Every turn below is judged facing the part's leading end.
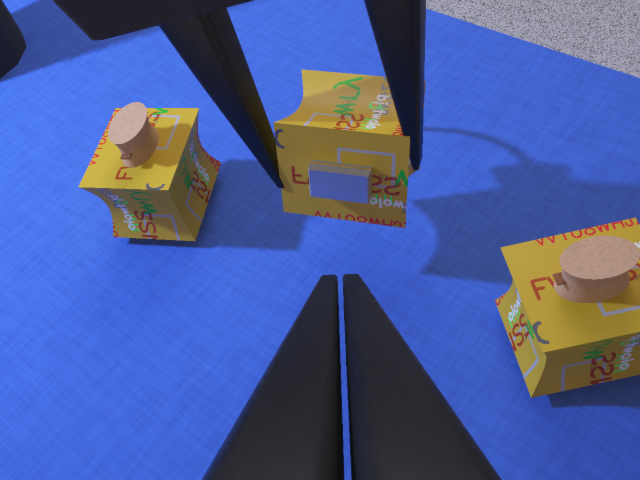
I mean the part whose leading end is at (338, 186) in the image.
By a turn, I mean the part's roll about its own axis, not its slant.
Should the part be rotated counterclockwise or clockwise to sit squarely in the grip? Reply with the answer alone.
Counterclockwise
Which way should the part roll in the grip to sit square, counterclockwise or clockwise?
Counterclockwise
